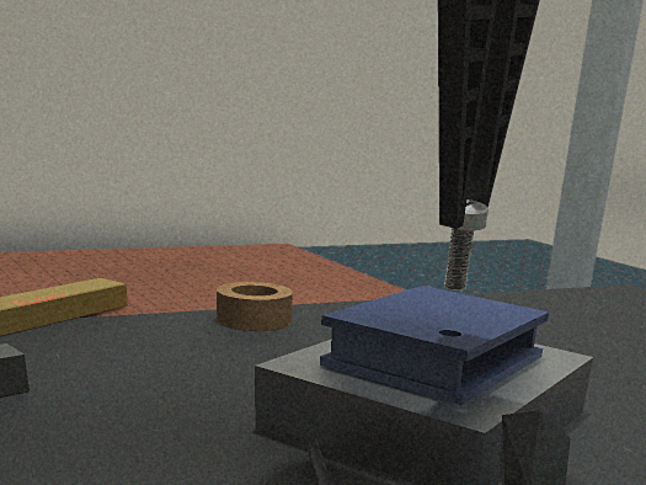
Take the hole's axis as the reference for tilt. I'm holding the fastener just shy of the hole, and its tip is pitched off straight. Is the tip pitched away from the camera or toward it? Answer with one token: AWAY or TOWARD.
AWAY

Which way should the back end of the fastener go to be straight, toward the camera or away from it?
Away from the camera, by 9°.
